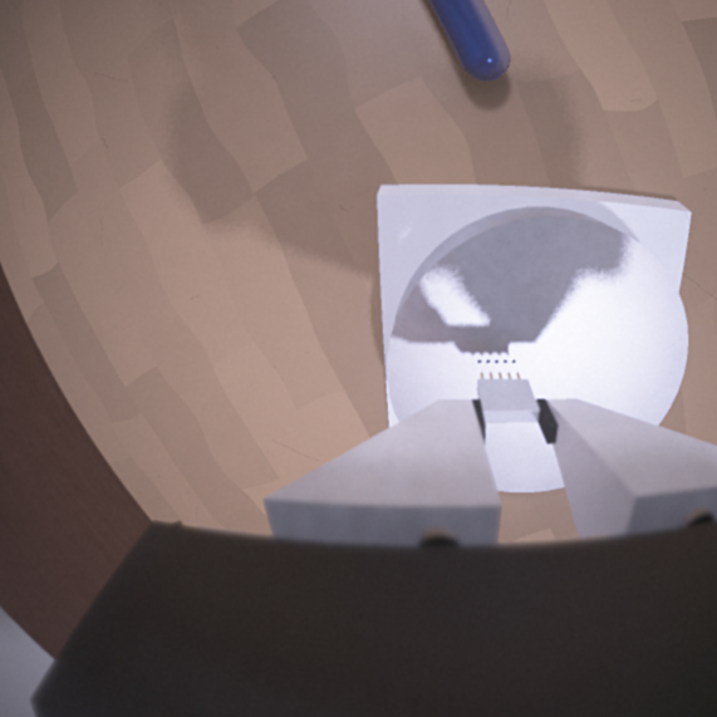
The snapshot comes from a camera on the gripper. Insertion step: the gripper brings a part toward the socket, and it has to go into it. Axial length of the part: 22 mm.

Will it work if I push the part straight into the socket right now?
Yes. It's lined up and straight, so slide it straight in.
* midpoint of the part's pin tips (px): [499, 373]
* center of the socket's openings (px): [496, 361]
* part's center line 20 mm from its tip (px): [509, 413]
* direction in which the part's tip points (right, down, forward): [0.00, -0.45, 0.89]
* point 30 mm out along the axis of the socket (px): [511, 421]
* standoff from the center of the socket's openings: 7.0 mm
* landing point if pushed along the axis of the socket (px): [496, 361]
